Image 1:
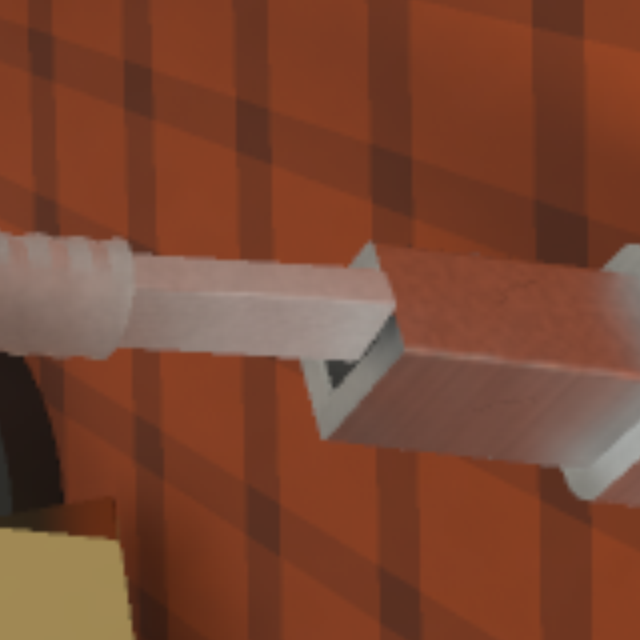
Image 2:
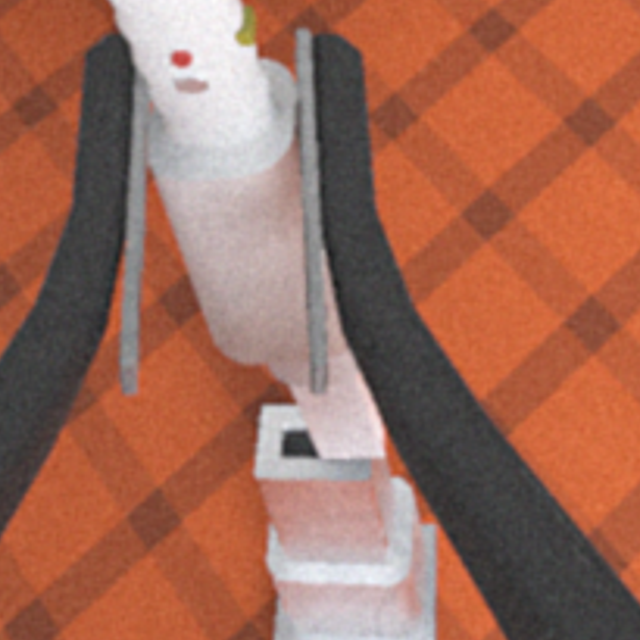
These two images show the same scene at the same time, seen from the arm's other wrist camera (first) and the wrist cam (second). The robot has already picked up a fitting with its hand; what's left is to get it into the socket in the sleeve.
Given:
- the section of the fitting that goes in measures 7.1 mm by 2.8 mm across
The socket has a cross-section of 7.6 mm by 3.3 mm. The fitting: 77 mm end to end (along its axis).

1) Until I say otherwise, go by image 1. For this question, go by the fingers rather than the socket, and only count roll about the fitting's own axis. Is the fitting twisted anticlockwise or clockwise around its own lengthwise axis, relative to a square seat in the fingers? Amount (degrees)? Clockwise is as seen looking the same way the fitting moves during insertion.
Clockwise, 6°
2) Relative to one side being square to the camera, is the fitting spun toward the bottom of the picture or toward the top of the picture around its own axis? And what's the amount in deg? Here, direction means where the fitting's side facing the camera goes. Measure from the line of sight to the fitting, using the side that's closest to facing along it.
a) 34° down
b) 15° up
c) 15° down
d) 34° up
d
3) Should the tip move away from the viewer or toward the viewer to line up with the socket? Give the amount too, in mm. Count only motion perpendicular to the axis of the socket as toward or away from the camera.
Away, 3.9 mm
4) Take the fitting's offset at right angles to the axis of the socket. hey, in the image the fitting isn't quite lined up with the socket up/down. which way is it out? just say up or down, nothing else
up
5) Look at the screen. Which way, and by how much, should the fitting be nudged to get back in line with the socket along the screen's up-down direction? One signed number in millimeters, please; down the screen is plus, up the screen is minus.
+1.9 mm
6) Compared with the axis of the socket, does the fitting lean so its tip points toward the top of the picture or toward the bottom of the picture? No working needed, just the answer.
Up
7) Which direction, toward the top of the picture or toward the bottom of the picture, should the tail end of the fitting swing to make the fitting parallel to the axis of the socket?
Up
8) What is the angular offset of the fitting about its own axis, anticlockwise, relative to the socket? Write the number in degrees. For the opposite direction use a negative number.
2
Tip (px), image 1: (371, 316)
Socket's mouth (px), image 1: (346, 342)
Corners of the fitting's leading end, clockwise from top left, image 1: (385, 267), (398, 304), (357, 363), (345, 326)
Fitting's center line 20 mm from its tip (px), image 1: (74, 297)
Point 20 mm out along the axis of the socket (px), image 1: (60, 309)
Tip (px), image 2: (353, 446)
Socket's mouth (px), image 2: (315, 442)
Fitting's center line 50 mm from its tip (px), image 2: (239, 163)
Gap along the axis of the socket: 0.4 mm
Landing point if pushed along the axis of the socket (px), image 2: (353, 447)
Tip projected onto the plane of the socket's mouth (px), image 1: (376, 316)
